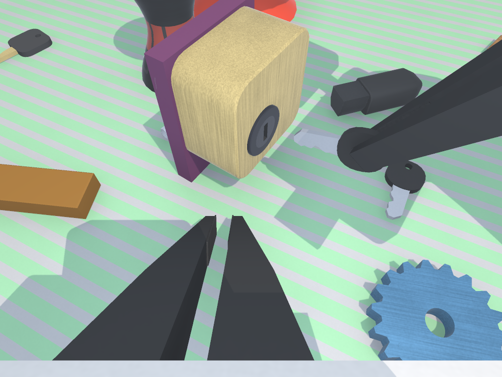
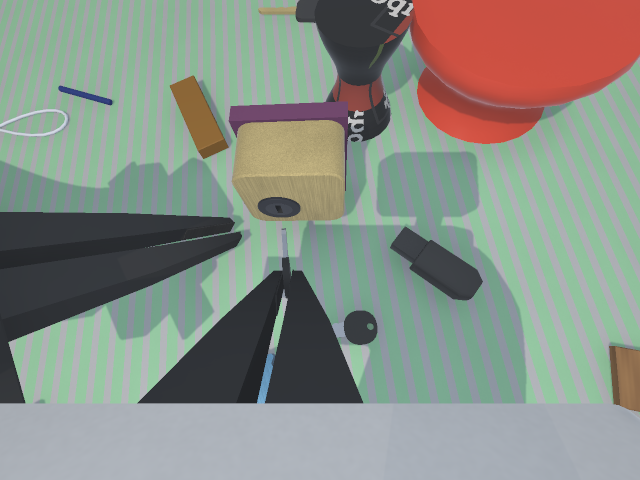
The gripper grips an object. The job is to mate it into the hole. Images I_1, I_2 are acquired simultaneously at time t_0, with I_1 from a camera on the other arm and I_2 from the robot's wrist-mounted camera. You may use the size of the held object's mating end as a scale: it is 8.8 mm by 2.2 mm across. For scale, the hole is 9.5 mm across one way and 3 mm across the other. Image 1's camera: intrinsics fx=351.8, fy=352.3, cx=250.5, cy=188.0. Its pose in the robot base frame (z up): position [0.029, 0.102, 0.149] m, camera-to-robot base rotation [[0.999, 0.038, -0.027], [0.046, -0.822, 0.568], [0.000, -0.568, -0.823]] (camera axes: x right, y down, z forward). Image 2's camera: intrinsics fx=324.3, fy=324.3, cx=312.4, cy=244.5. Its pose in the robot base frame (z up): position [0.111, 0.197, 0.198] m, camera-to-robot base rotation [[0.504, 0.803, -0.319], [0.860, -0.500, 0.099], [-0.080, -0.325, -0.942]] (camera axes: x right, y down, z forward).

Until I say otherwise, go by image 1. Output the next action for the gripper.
Swing the object's tail end 14° down in the image and 3° farther from the camera, pivoting on its tip. Roll it 5° counterclockwise, as seen from its tail end. Shift the object 3.4 mm down in the image and 1.3 mm closer to the camera. Then push it straight in.
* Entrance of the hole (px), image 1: (265, 132)
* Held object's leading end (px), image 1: (294, 137)
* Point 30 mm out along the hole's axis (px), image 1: (328, 162)
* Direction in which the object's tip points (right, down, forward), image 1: [-0.88, -0.24, 0.40]
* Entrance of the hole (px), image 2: (279, 209)
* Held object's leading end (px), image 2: (283, 229)
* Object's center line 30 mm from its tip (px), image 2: (287, 281)
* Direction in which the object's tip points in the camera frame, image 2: [-0.11, -0.85, 0.51]
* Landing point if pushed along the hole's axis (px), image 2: (285, 208)
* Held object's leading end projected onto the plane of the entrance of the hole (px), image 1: (269, 125)
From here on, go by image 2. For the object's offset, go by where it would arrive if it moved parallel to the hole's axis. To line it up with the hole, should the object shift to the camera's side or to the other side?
the other side
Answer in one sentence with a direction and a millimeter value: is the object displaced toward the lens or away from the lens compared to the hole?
It is displaced 1.8 mm toward the lens.
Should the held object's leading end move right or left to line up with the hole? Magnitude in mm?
Left, 3.2 mm
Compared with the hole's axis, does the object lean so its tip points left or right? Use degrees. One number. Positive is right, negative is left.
-6
